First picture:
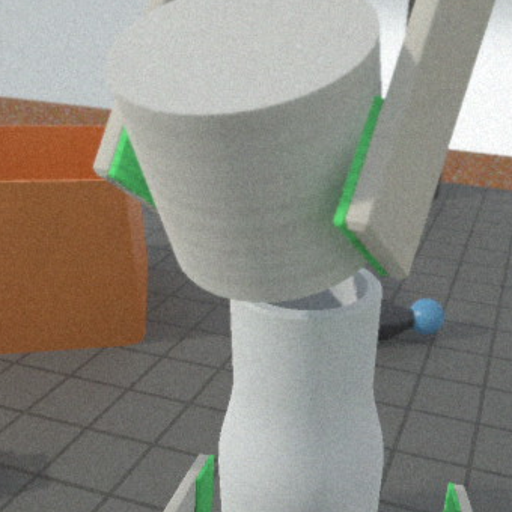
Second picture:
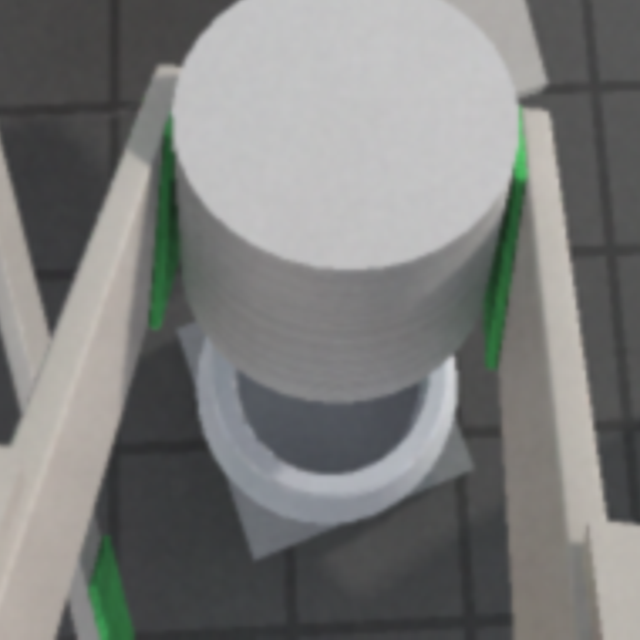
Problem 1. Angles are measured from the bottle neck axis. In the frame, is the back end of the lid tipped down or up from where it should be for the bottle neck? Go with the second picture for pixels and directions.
up

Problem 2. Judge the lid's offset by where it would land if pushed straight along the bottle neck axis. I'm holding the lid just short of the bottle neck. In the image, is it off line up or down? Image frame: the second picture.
up

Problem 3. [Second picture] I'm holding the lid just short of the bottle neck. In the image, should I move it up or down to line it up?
down
